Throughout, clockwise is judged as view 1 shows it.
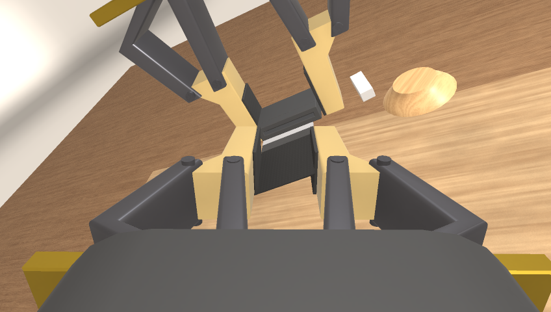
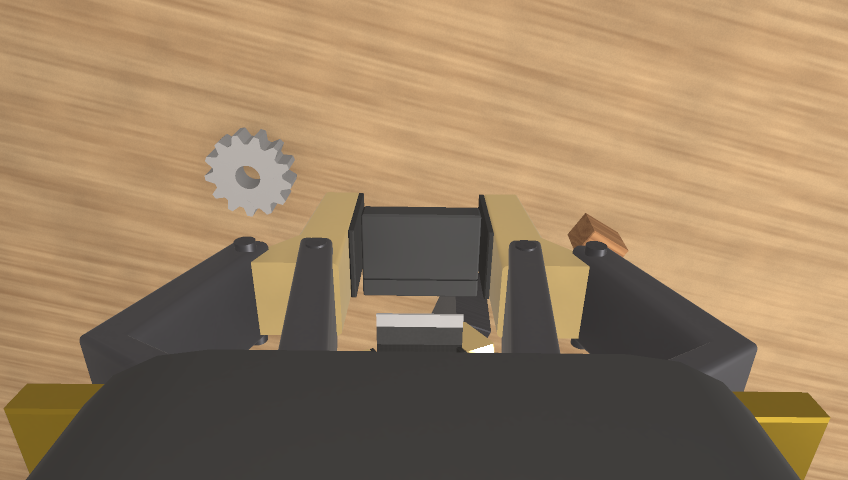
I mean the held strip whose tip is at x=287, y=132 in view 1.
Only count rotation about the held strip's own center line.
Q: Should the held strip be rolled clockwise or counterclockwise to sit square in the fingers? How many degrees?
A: Clockwise, 25°
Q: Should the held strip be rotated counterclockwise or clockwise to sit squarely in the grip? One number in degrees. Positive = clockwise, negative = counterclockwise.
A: 25
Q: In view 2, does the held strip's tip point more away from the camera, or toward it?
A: Toward
